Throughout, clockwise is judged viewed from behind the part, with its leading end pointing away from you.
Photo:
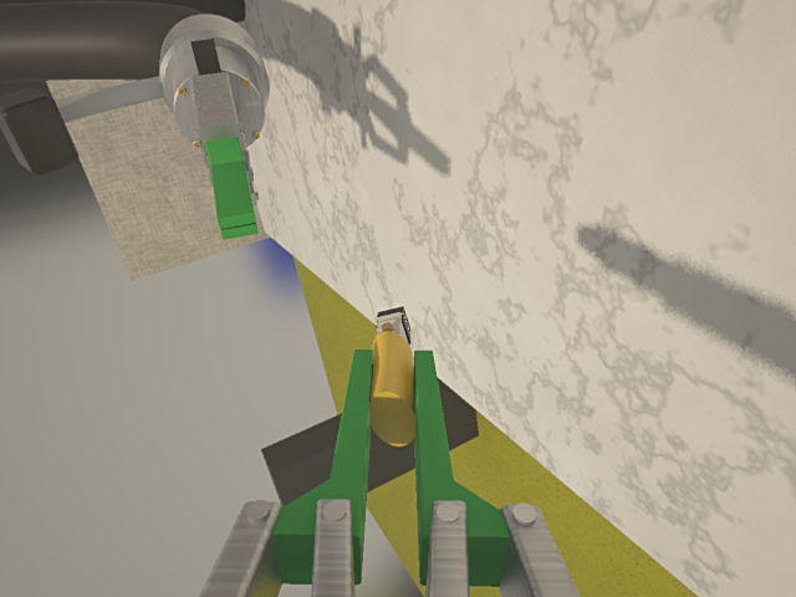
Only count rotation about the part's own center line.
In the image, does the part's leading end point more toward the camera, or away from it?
away
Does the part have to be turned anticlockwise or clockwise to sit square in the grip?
clockwise
